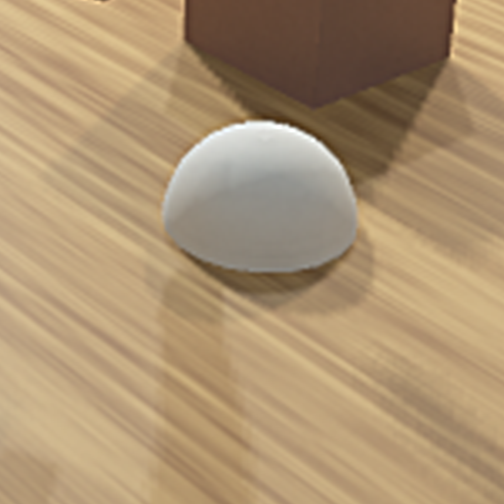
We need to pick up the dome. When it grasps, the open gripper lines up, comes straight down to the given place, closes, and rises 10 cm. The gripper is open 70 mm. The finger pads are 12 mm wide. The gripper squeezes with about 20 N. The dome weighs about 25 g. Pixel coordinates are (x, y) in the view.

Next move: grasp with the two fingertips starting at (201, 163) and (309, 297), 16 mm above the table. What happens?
A finger hits the dome on the way in.
